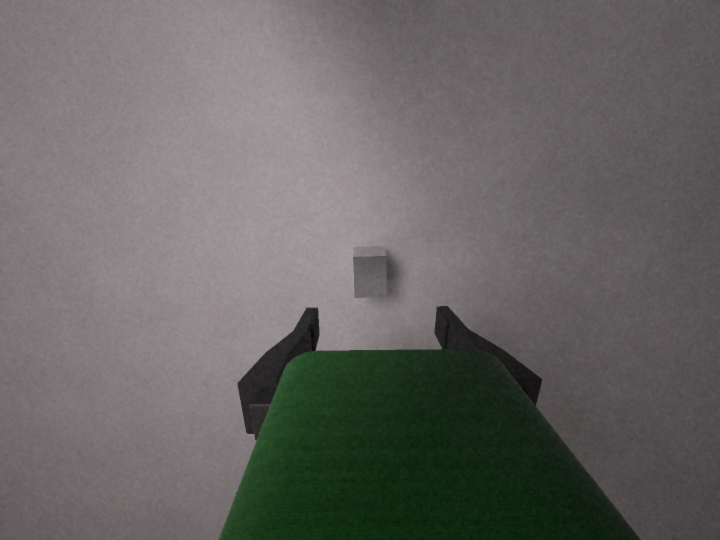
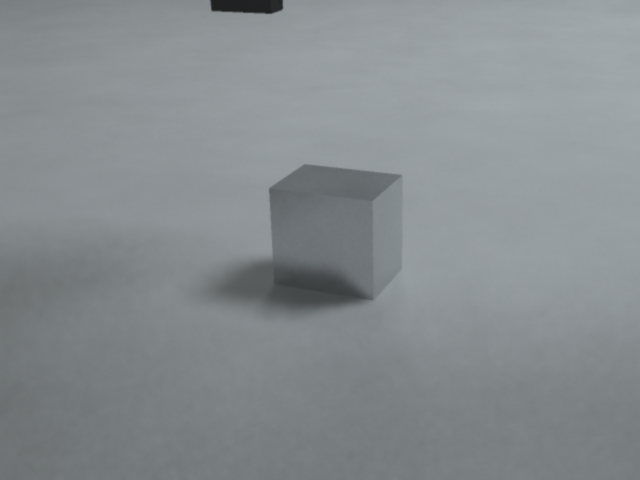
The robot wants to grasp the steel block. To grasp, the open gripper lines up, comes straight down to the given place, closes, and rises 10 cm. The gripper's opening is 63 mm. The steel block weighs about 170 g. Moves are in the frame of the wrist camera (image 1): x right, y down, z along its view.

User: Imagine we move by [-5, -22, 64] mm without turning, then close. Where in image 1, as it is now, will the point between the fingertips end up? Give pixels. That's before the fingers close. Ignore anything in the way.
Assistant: [366, 277]

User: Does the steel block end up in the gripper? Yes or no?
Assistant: Yes
